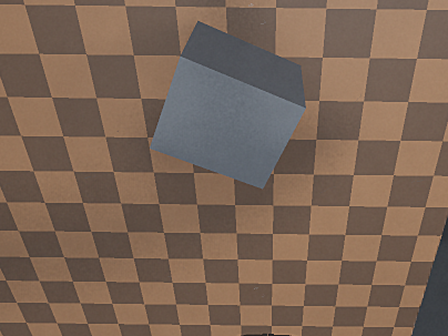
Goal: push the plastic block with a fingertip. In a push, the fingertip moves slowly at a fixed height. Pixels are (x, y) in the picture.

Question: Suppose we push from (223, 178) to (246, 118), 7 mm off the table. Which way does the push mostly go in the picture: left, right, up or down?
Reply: up

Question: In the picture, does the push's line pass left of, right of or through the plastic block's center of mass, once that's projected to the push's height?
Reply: Right of it

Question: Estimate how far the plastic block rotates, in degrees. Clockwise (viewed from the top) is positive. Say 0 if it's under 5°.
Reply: -23
